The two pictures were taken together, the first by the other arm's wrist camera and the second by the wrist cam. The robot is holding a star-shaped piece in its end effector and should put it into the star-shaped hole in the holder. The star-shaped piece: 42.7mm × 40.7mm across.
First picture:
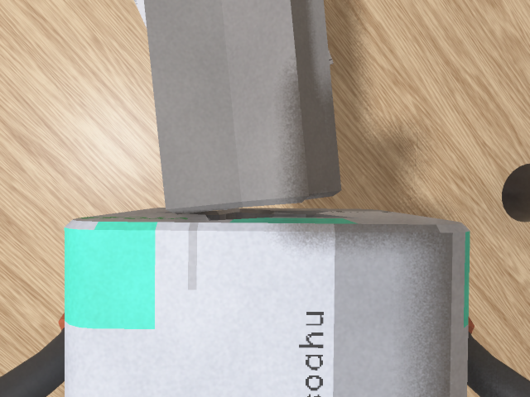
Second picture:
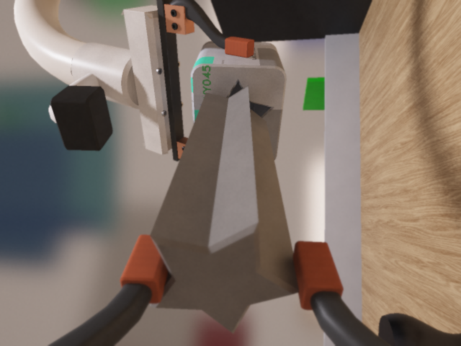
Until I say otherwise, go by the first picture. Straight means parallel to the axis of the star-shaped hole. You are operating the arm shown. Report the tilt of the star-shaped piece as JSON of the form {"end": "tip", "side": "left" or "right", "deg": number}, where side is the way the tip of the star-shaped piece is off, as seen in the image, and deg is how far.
{"end": "tip", "side": "right", "deg": 6}
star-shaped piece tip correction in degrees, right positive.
-6
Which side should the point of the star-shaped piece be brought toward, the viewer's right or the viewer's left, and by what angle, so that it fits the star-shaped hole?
The viewer's left, 6°
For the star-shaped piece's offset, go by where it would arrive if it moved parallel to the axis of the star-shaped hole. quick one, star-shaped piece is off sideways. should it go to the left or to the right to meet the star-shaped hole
to the right
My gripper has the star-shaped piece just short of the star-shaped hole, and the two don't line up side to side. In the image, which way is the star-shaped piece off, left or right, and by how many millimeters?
Left, 2 mm
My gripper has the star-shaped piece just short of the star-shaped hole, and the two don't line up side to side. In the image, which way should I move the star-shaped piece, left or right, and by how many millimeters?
Right, 2 mm
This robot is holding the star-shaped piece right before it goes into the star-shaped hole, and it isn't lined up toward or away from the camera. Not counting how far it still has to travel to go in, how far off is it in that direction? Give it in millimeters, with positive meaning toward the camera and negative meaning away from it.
+3 mm
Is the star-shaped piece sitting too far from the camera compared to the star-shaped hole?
No
